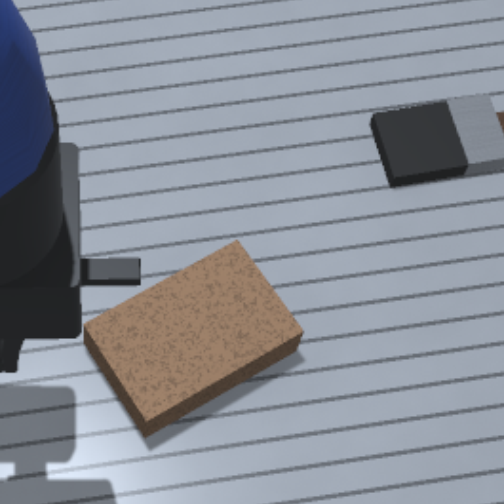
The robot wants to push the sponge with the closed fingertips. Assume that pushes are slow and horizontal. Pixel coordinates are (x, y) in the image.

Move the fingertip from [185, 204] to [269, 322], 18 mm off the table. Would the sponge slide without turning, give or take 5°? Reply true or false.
false
